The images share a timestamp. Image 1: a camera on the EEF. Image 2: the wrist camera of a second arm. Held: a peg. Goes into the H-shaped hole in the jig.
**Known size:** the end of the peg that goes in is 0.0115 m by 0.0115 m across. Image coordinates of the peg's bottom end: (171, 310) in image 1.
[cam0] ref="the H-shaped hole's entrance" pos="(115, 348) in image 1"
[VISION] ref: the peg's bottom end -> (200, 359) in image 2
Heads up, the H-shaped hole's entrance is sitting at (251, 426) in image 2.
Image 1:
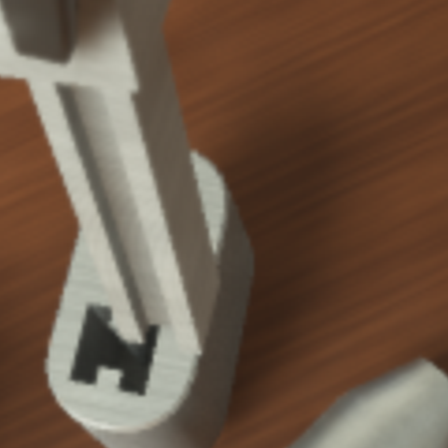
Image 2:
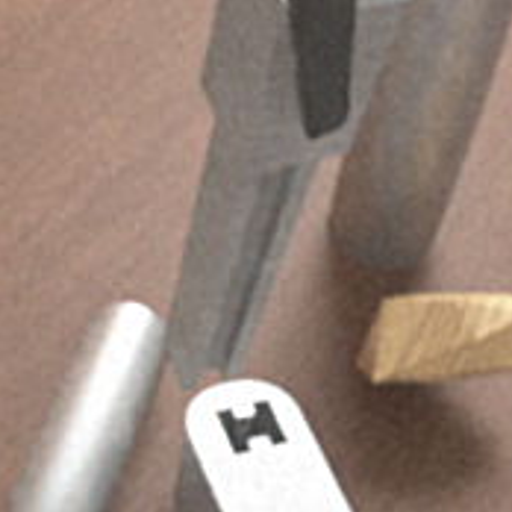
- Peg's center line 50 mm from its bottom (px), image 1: (107, 93)
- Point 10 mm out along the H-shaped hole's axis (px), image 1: (100, 329)
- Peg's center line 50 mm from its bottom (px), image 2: (255, 176)
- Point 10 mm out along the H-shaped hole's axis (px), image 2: (258, 395)
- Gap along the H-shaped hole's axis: 0.026 m
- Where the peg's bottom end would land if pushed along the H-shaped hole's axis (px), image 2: (186, 444)
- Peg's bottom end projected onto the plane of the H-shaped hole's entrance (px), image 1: (204, 361)

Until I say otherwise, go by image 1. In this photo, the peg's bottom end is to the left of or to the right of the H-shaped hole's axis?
Right

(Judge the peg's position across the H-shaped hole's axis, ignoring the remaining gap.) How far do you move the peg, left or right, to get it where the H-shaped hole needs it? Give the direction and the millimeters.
15 mm left

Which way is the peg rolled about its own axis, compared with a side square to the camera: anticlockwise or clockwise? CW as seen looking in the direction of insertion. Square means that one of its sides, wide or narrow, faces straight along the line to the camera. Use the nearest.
Clockwise

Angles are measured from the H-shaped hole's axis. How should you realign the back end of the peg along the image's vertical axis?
Tilt it down

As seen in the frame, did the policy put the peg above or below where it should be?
Below

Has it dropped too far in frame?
Yes
